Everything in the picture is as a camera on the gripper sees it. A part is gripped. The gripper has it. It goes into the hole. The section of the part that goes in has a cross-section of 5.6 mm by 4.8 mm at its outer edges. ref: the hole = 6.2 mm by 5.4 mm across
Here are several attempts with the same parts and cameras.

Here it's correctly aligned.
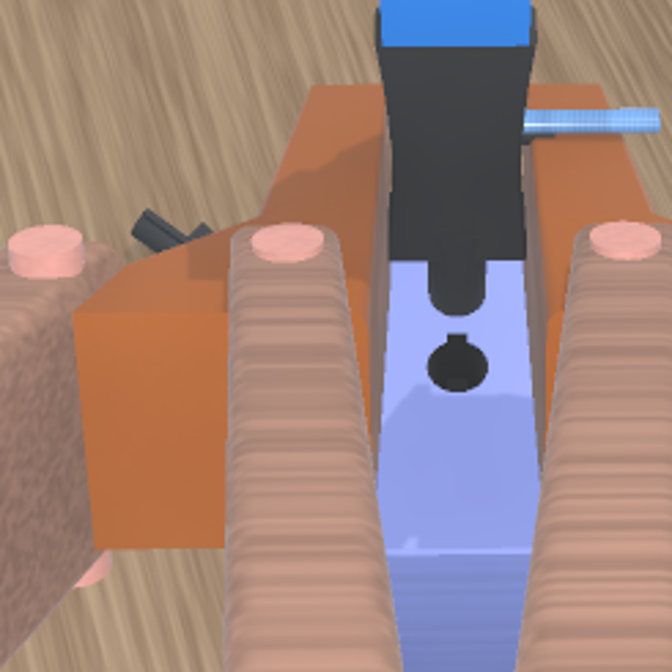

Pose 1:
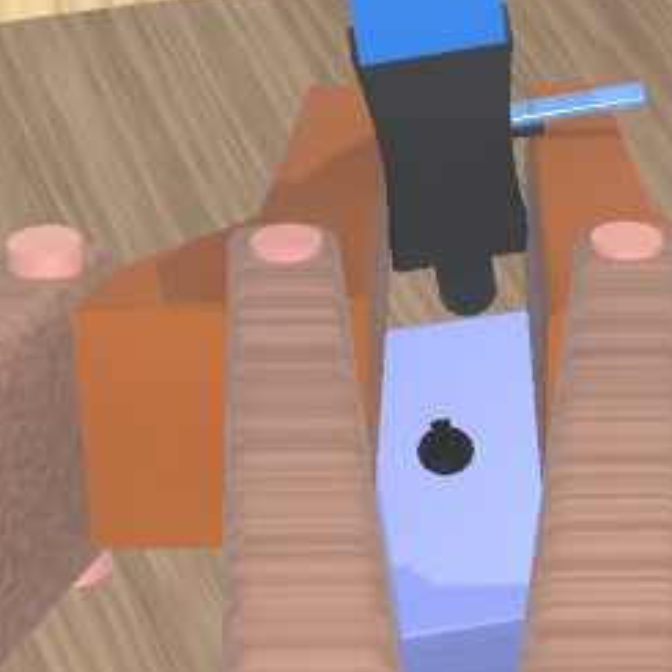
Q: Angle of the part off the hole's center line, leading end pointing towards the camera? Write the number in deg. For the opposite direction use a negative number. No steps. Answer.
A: -1.3
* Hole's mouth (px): (445, 450)
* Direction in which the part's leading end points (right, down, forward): [0.07, 0.62, 0.78]

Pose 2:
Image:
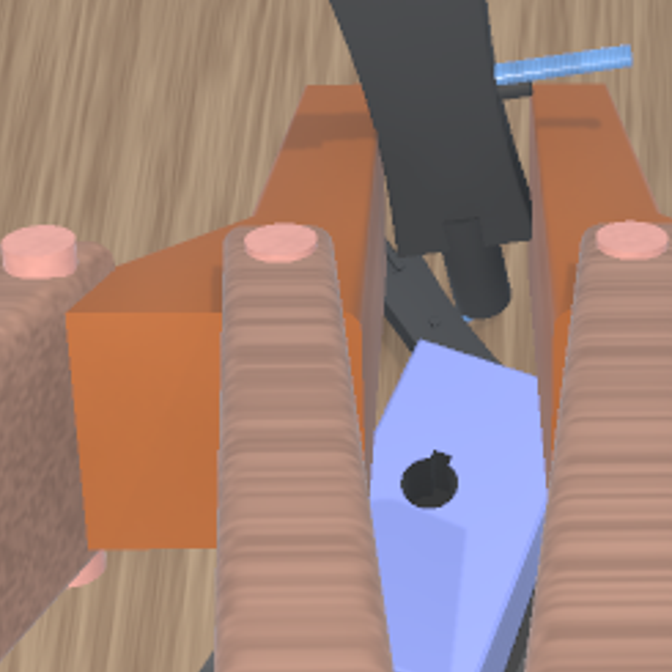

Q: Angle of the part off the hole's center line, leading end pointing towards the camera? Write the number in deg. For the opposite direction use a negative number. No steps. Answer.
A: 14.1
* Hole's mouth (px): (429, 483)
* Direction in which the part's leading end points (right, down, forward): [0.17, 0.79, 0.59]

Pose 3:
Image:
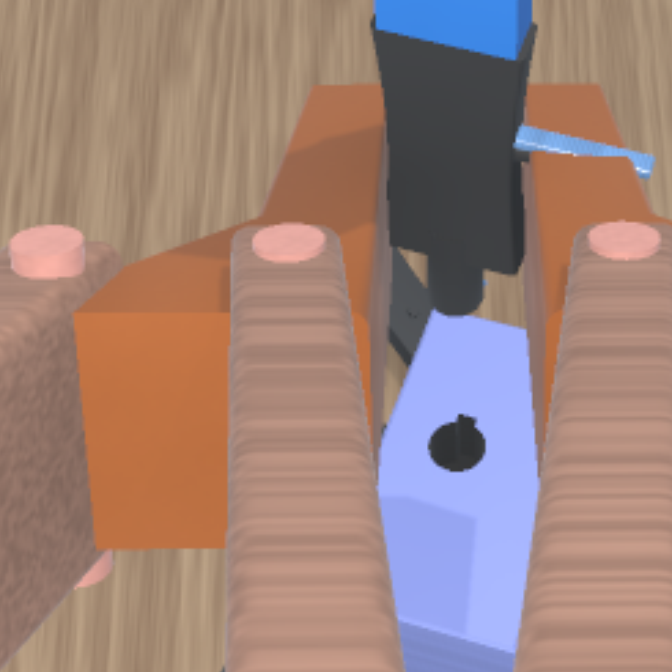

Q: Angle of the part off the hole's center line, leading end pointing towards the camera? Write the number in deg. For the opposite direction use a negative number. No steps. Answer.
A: 0.1
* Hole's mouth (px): (457, 446)
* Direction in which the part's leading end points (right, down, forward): [-0.02, 0.64, 0.76]

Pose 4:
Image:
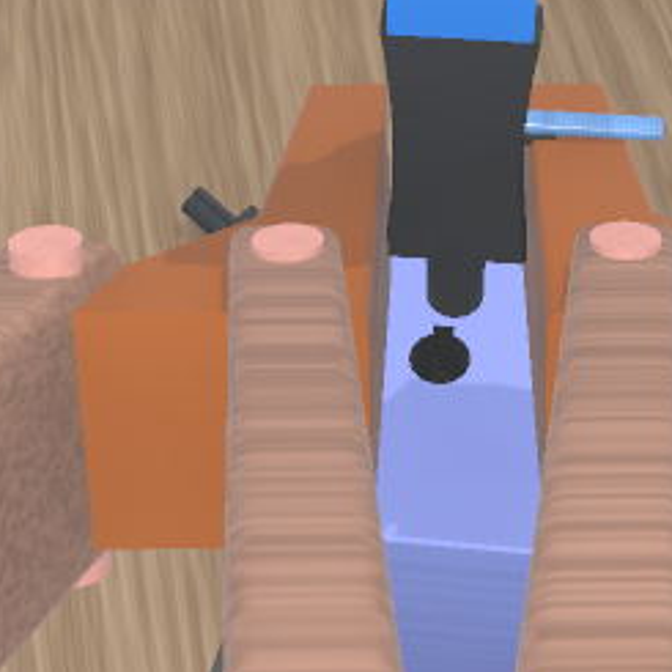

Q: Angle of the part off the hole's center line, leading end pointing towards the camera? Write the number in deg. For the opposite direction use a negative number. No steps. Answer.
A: 0.7
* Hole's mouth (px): (439, 358)
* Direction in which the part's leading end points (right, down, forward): [-0.04, 0.66, 0.75]
